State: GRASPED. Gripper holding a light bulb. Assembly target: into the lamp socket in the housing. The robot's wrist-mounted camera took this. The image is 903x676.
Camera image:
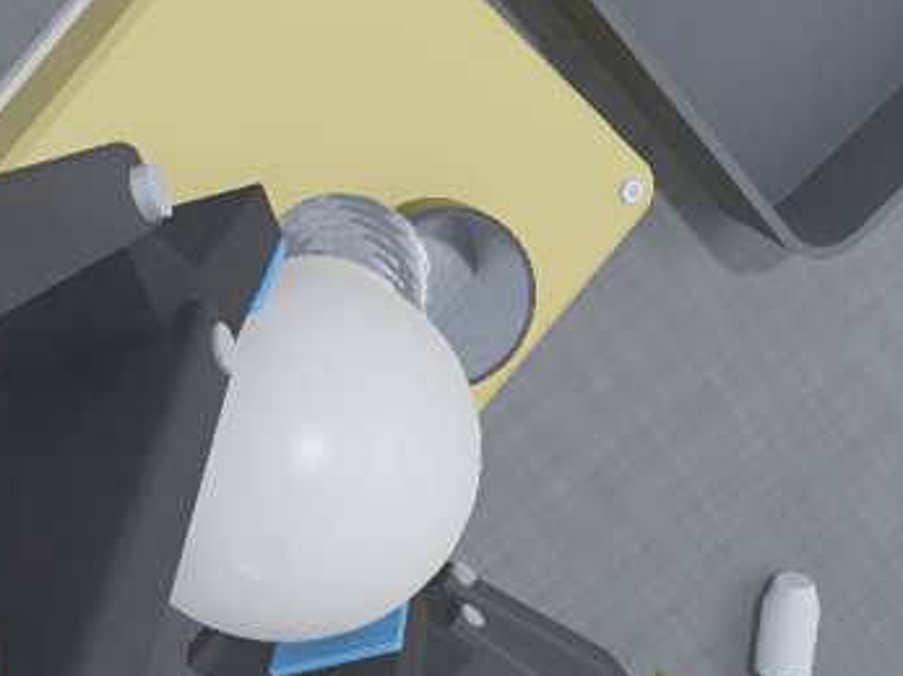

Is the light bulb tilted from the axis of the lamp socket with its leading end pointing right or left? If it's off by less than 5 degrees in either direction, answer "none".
Right
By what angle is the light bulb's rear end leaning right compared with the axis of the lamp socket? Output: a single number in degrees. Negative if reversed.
-21
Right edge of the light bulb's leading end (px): (426,275)
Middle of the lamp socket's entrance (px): (448,301)
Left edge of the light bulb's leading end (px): (267,265)
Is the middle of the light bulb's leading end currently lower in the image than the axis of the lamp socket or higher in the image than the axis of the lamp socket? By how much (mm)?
Higher, 7.7 mm
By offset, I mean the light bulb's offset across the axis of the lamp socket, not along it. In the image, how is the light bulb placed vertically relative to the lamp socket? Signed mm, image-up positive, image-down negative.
+7.7 mm
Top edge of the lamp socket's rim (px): (446,216)
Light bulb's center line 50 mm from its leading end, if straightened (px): (448,354)
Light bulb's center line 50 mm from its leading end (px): (296,432)
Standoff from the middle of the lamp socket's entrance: 6.0 mm
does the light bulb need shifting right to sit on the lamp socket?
yes
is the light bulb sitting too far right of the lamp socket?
no
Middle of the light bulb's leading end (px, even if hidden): (346,270)
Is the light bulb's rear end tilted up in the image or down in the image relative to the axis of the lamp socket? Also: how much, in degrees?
Down, 10 degrees
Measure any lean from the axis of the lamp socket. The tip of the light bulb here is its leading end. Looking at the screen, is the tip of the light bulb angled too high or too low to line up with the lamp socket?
Too high
